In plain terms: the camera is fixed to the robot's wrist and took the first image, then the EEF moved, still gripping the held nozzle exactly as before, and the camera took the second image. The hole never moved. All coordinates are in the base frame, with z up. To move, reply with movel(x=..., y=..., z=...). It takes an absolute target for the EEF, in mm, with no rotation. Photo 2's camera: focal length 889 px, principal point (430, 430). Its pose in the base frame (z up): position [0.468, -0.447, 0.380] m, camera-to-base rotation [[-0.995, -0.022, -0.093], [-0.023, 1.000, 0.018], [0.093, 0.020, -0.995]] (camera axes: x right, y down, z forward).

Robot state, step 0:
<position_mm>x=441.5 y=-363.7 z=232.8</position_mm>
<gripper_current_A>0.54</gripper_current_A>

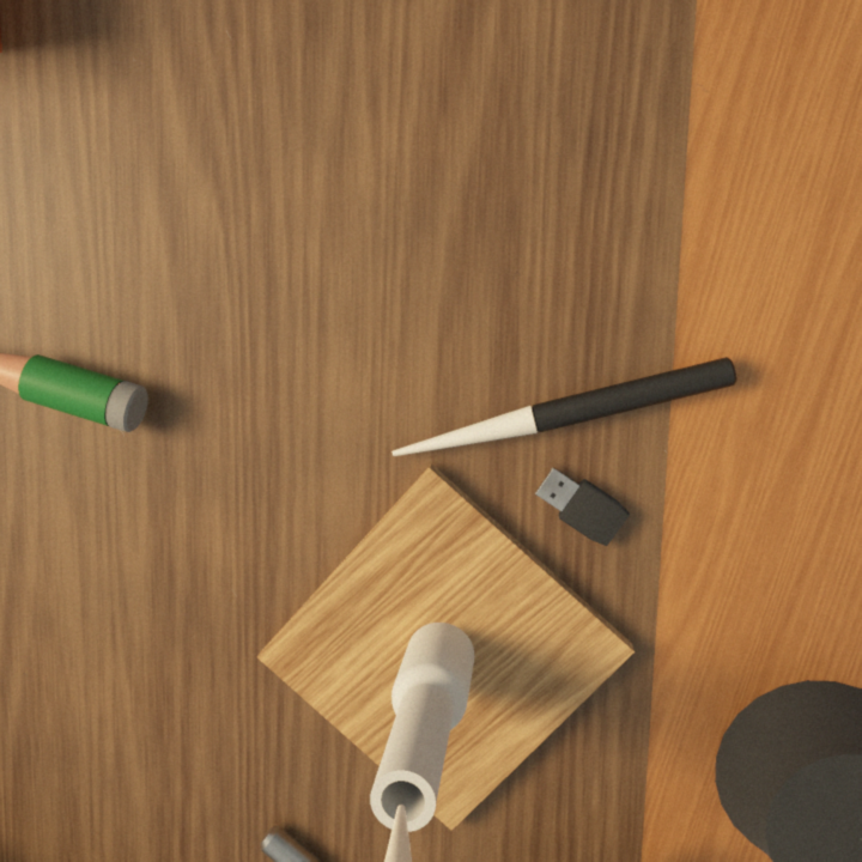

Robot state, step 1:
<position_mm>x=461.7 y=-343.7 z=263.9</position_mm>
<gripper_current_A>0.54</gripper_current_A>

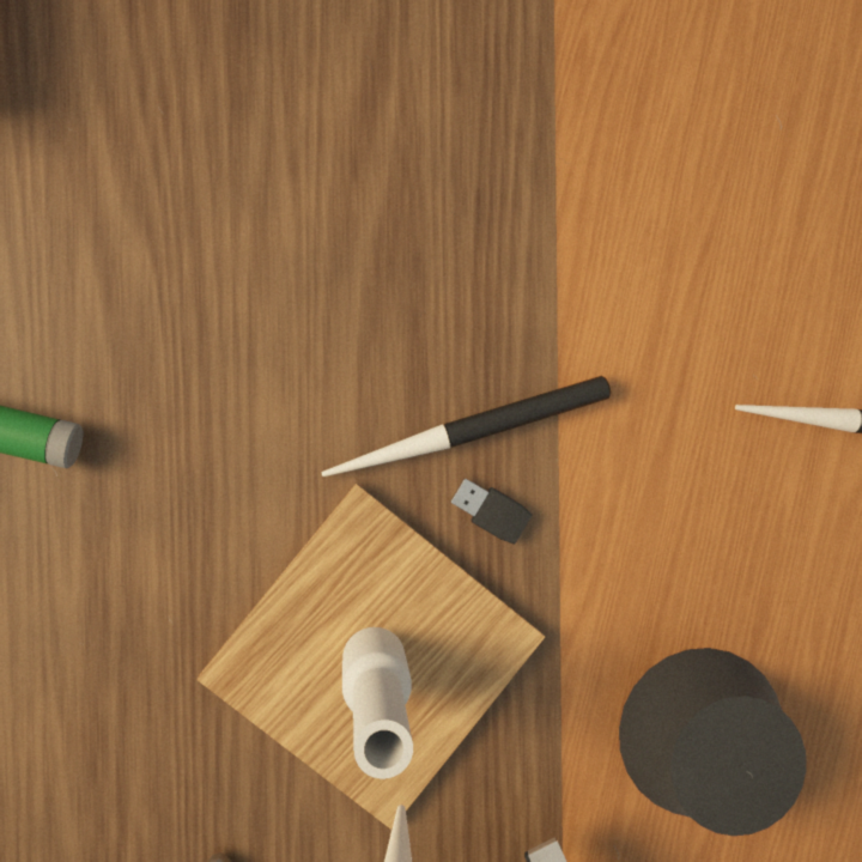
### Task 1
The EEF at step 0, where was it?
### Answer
x=441.5 y=-363.7 z=232.8
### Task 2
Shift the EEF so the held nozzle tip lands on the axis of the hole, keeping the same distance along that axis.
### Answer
movel(x=464.7, y=-344.4, z=263.9)
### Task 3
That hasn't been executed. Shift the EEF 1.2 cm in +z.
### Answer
movel(x=461.7, y=-343.7, z=275.9)
